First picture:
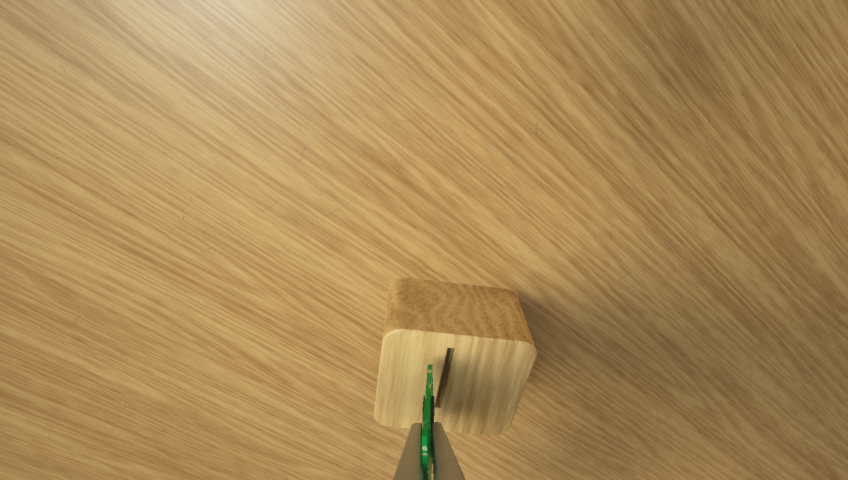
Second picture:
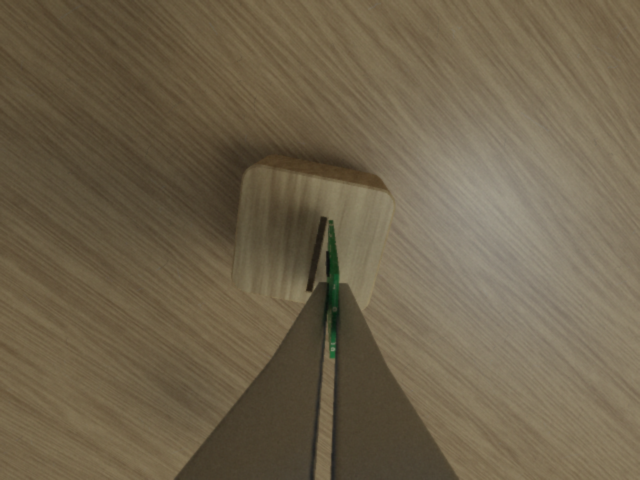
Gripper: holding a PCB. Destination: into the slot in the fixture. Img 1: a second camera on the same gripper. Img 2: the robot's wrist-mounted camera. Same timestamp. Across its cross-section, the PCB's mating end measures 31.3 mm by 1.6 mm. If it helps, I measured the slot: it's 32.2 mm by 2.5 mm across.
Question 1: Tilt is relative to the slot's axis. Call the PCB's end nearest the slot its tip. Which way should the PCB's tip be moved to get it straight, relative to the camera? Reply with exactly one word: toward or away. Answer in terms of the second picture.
away
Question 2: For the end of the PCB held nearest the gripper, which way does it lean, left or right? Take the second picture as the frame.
right
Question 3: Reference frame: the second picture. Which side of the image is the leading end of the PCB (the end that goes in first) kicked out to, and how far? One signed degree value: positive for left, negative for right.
4.5°
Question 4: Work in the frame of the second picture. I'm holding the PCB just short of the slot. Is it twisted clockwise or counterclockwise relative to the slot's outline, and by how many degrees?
Counterclockwise, 9.6 degrees.
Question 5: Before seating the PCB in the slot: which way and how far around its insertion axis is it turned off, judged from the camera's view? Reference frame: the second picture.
counterclockwise 9.6°
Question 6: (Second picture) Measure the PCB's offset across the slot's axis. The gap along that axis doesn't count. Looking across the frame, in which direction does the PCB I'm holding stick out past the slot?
To the right.
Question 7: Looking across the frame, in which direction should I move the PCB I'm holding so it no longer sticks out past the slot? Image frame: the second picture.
To the left.
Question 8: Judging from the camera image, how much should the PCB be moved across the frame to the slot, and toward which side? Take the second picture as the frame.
5.0 mm toward the left
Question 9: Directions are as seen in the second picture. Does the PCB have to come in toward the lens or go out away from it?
out
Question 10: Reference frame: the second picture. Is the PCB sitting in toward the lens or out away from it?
in
